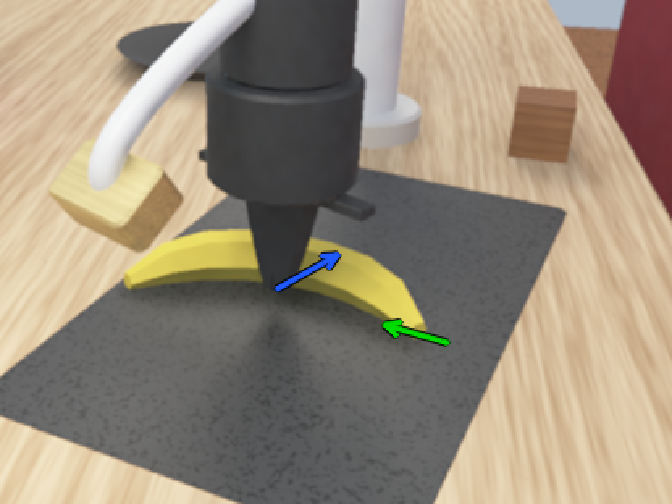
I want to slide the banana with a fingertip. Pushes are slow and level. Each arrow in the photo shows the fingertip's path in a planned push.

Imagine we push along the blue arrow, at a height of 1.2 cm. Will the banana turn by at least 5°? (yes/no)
yes
